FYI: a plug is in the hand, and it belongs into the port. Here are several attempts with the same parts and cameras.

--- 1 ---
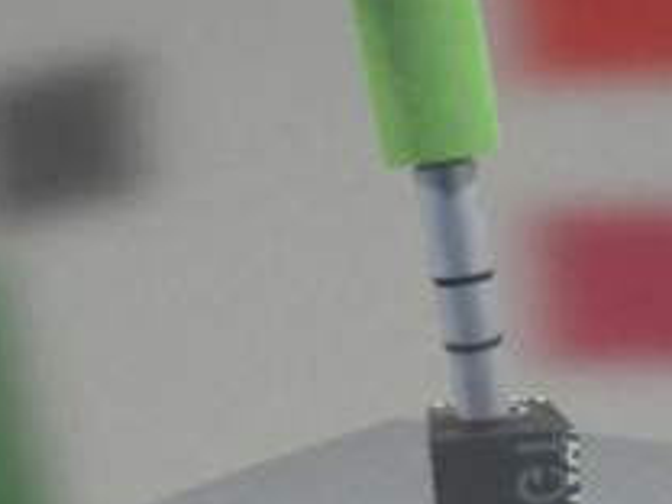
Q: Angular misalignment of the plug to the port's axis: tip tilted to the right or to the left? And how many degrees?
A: 3 degrees right
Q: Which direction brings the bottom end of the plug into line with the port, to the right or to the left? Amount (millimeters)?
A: 1.1 mm right
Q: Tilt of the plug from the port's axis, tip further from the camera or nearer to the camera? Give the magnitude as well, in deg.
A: 14 degrees further

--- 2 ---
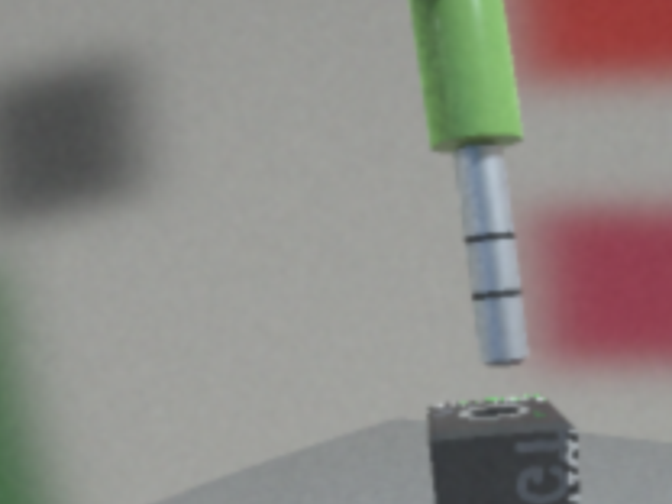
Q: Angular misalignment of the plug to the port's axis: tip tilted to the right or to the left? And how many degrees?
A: 2 degrees right
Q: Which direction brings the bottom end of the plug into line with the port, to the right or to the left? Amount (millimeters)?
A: 1.8 mm left
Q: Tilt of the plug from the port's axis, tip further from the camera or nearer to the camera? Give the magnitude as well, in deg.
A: 1 degree nearer

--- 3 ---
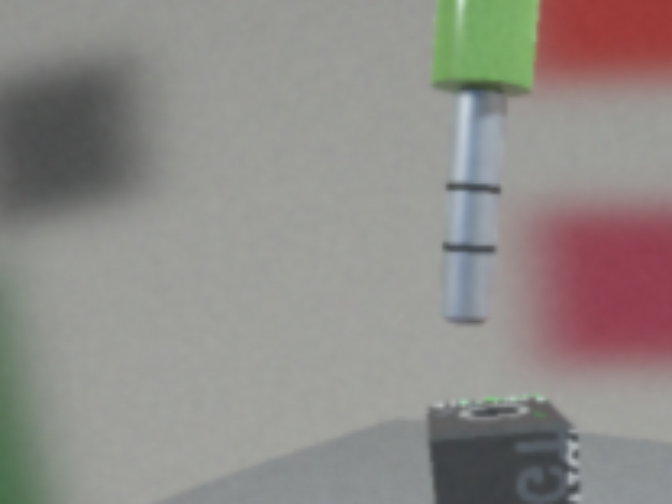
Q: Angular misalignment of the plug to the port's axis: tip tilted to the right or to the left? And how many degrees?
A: 9 degrees left
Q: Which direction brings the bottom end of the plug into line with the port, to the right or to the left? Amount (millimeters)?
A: 2.7 mm right
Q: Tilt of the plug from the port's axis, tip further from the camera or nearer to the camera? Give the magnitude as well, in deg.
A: 4 degrees further

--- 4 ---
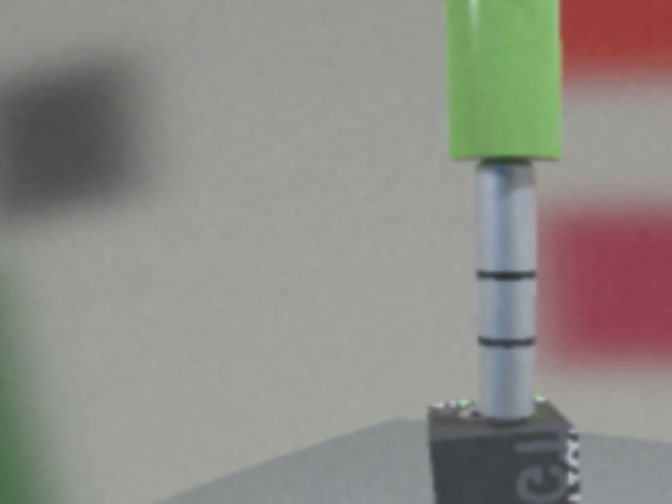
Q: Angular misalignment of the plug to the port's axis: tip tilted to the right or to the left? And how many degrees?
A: 4 degrees left
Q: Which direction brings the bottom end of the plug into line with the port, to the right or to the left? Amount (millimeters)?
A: 1.4 mm left
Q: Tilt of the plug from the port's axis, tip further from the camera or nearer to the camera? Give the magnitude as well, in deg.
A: 5 degrees further

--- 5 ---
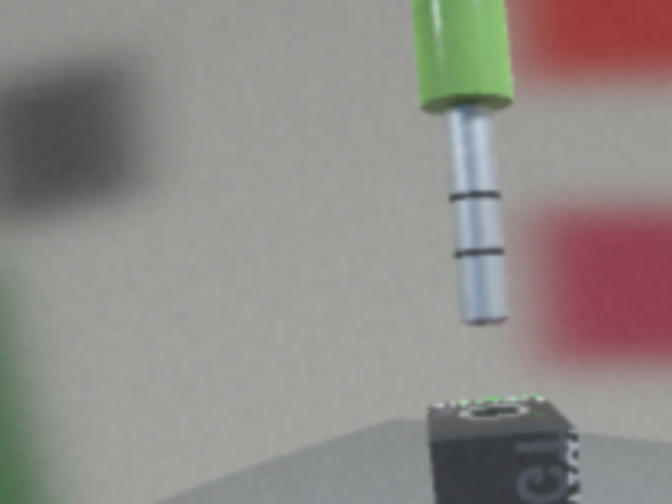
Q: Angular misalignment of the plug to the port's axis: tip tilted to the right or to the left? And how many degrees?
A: 1 degree left
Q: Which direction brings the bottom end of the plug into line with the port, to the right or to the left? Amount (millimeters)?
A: 0.3 mm right
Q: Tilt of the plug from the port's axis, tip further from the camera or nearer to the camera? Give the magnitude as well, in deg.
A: 2 degrees nearer

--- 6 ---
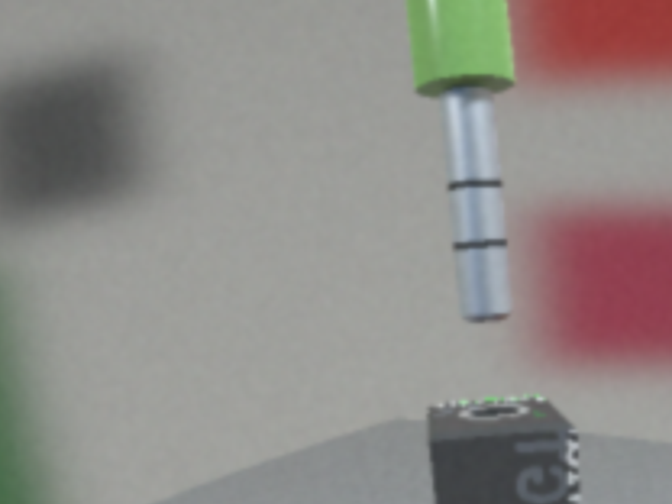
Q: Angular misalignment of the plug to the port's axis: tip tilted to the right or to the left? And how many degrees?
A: 0 degrees
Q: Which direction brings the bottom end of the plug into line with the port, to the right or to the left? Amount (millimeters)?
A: 0.0 mm
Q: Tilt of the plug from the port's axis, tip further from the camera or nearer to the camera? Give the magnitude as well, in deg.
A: 0 degrees

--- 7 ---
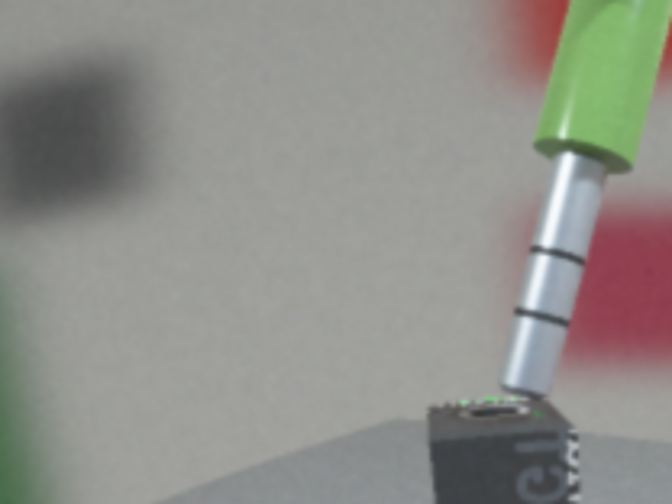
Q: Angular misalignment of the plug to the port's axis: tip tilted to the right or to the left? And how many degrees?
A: 18 degrees left
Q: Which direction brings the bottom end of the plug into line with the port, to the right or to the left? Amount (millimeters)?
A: 3.5 mm left
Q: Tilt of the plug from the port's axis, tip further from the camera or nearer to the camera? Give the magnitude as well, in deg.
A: 7 degrees nearer

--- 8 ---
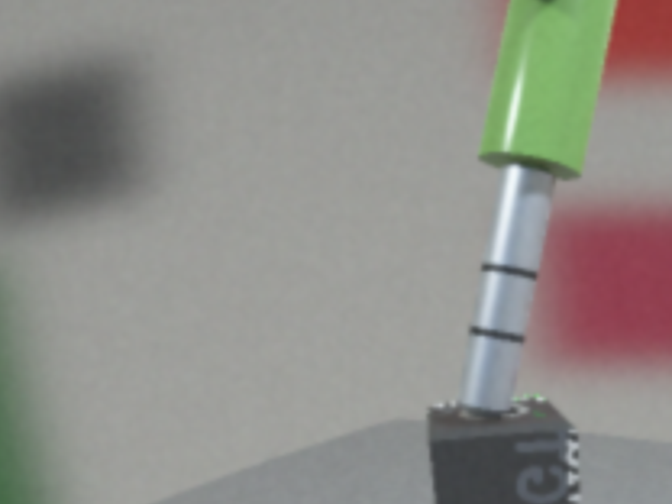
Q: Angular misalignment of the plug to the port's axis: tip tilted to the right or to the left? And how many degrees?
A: 15 degrees left
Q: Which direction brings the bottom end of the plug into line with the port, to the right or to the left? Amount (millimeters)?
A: 1.4 mm right
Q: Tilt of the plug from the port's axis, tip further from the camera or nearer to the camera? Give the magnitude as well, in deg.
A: 3 degrees nearer
